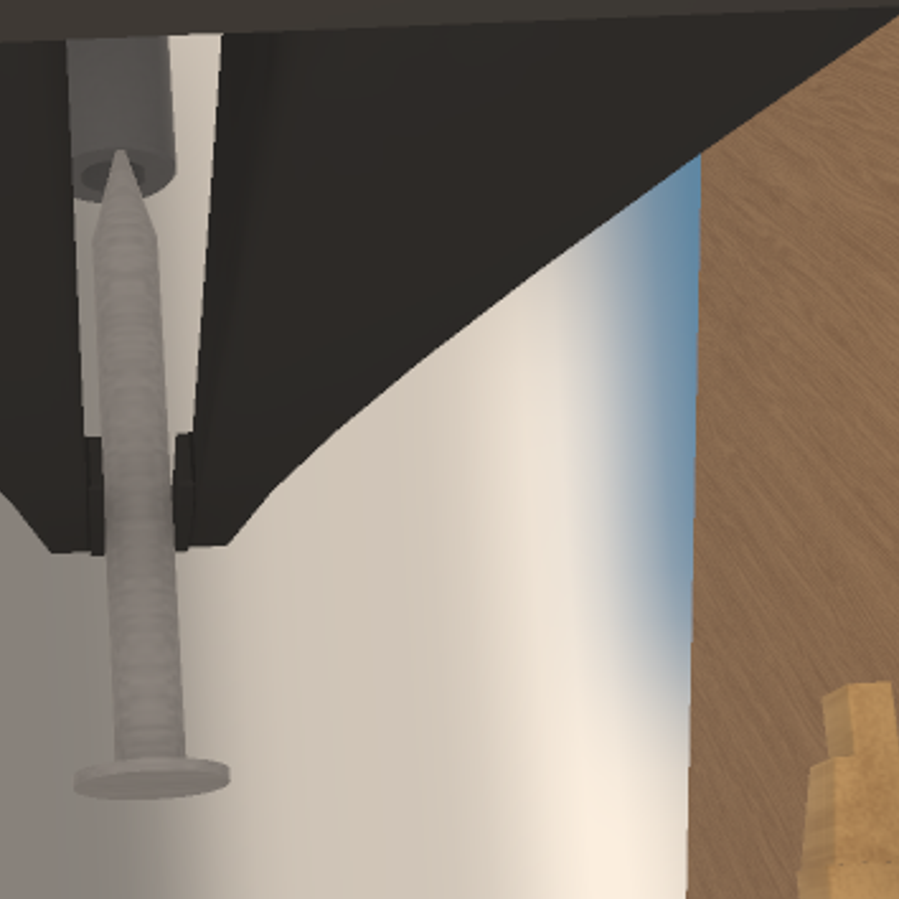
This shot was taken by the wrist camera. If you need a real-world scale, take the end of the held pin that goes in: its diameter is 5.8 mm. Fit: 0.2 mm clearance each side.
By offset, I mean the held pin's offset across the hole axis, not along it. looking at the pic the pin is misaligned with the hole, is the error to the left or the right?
to the right

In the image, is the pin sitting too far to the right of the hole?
Yes

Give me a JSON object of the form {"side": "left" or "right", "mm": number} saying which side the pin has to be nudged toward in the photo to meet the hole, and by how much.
{"side": "left", "mm": 1}

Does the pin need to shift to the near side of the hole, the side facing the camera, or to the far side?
far

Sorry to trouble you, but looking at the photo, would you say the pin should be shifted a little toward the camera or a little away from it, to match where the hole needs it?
away

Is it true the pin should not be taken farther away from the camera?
No
